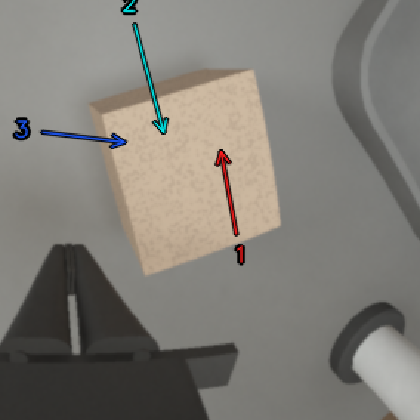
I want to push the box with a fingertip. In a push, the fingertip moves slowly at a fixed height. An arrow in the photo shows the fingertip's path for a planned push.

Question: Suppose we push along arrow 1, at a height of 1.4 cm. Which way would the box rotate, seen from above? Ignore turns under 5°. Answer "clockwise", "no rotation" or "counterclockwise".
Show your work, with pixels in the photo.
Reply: The push goes from (236, 234) to (221, 151).
In the photo, it goes mostly up.
The center of mass is at (180, 161). Projected to the push's height, it's at (170, 153).
The push's line passes right of the center of mass.
Pushing up, right of the center of mass, turns it counterclockwise.
Answer: counterclockwise
